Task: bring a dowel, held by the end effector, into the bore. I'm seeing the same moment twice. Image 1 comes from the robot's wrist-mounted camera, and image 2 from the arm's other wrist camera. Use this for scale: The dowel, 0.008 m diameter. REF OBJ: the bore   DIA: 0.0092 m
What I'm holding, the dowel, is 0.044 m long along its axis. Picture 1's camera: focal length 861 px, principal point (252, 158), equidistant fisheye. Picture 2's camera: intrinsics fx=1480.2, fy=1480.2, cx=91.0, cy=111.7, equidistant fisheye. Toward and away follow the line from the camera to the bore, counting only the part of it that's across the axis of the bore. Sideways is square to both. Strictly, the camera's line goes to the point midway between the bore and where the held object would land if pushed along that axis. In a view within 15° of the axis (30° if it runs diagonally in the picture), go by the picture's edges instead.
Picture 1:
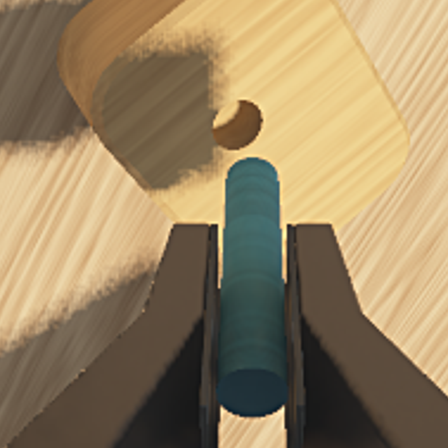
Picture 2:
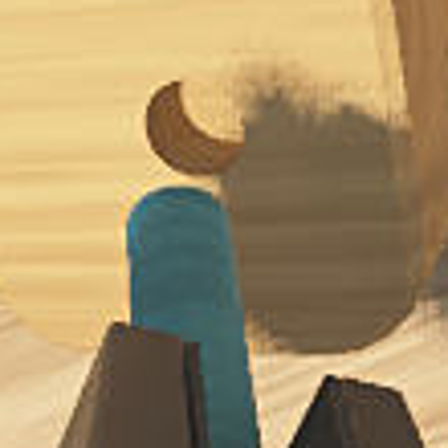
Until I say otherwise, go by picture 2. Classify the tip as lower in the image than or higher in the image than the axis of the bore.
lower
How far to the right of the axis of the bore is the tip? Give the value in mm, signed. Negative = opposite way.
4.8
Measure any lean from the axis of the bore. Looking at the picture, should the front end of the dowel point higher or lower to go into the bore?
lower
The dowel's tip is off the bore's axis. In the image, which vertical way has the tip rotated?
Up
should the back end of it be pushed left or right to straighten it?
left
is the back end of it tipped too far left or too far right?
right
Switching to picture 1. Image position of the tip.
(252, 180)
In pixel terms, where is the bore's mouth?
(237, 125)
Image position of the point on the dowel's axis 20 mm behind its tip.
(252, 261)
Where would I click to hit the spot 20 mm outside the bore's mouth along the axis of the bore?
(292, 180)
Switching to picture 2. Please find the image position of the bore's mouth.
(193, 128)
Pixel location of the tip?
(177, 228)
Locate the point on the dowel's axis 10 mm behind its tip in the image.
(185, 304)
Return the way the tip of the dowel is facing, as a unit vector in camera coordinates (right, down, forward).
[0.00, -0.48, 0.88]
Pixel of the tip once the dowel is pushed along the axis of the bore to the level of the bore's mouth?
(244, 150)
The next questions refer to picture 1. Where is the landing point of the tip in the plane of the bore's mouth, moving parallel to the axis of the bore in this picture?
(210, 133)
